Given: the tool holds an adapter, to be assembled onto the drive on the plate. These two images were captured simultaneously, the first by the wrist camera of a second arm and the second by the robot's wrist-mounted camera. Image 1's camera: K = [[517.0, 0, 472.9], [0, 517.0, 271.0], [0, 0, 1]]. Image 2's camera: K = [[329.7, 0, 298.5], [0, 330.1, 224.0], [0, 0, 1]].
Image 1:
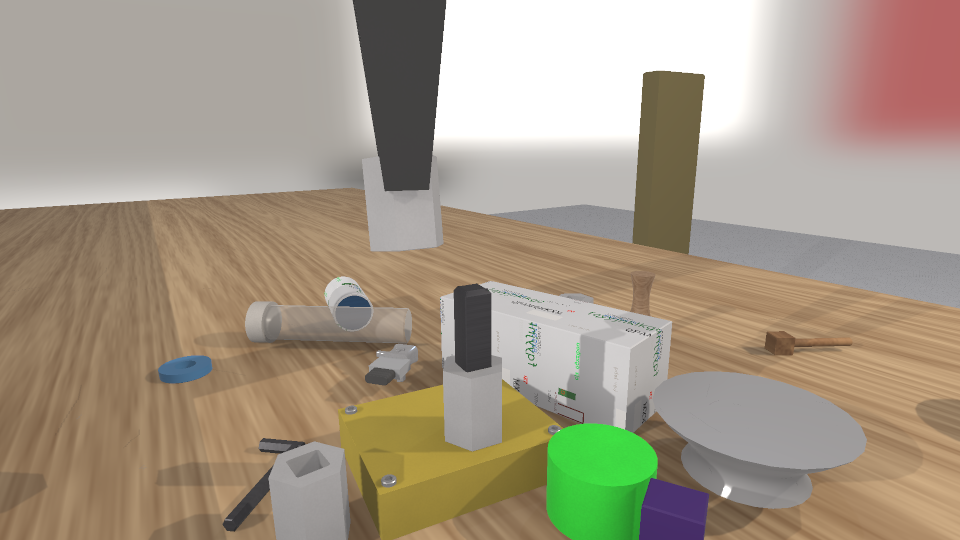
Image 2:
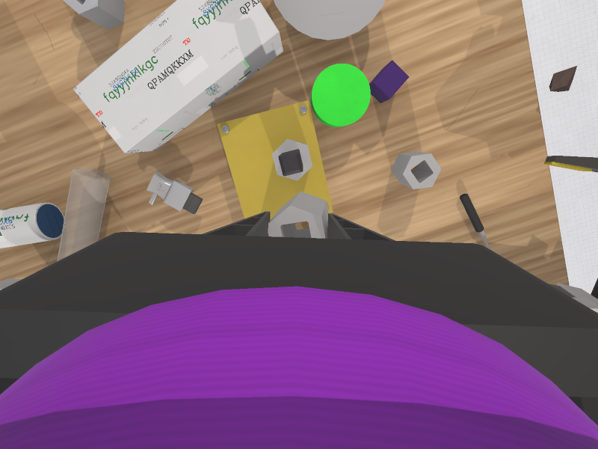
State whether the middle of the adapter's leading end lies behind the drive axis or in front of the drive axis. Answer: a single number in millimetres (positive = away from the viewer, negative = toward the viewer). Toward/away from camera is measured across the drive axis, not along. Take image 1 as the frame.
-13.1
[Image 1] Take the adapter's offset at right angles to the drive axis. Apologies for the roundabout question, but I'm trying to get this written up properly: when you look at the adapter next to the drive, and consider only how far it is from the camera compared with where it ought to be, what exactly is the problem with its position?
It's too close to the camera
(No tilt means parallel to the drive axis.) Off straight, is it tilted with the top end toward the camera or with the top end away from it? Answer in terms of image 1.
Top away
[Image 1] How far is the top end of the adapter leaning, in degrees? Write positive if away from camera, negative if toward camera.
+7°
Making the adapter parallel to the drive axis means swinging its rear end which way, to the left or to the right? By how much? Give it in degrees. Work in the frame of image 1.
right, 3 deg
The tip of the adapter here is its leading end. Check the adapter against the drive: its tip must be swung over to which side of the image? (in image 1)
Left
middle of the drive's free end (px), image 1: (472, 287)
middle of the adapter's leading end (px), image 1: (408, 247)
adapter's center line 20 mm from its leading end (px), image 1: (403, 196)
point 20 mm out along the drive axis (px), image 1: (471, 241)
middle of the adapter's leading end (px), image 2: (305, 217)
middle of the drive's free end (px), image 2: (290, 164)
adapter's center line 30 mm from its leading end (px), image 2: (298, 233)
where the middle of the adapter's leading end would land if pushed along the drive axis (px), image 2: (305, 209)
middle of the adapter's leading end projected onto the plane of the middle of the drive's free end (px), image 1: (410, 298)
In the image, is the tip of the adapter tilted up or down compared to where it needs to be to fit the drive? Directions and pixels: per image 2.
up
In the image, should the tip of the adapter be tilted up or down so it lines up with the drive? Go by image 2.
down
